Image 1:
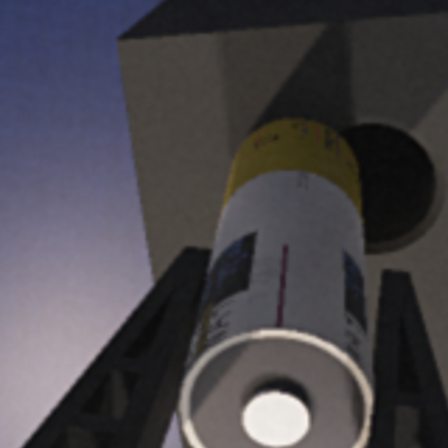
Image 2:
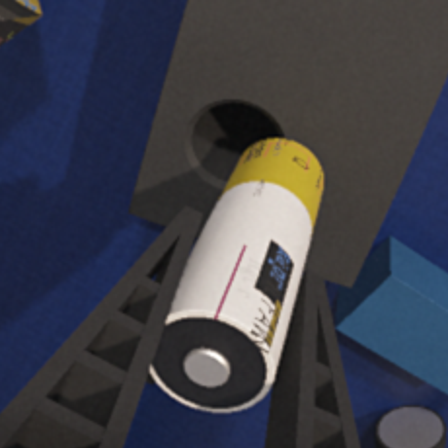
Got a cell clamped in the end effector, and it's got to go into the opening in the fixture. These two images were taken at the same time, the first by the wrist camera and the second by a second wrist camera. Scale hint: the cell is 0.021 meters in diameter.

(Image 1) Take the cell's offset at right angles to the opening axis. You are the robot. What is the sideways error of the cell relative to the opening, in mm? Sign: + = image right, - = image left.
-13 mm

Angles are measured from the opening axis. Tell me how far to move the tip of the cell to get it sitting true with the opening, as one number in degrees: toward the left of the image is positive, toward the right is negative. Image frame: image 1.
-4°

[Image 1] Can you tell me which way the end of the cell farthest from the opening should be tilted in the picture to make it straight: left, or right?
Left
